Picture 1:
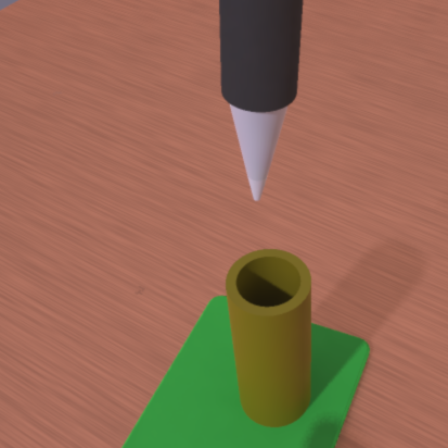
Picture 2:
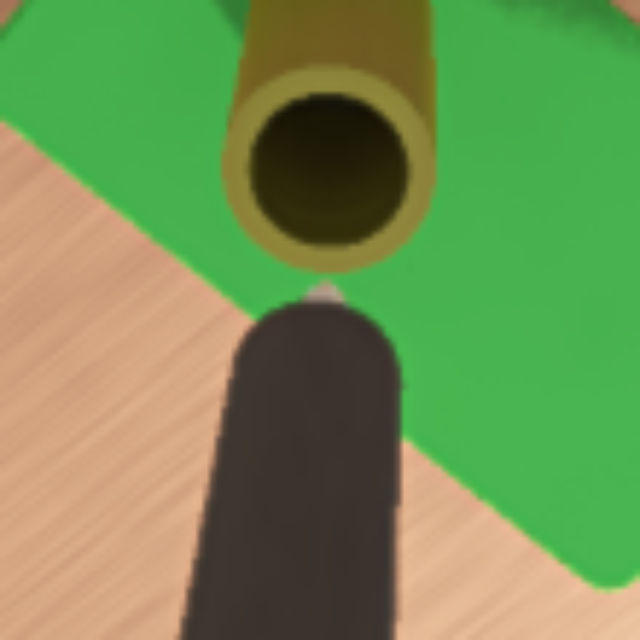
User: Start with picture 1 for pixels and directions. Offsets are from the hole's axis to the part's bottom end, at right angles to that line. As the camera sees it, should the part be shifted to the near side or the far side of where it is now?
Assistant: the far side
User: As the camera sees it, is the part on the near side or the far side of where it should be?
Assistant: the near side
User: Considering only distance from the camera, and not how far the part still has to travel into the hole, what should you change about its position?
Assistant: Move it farther from the camera
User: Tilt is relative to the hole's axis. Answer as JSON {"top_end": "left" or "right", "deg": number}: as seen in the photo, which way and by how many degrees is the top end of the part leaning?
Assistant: {"top_end": "right", "deg": 4}
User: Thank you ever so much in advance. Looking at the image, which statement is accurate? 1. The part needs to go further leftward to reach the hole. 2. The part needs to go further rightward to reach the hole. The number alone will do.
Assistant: 2
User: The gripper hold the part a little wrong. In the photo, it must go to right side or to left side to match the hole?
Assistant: Right side
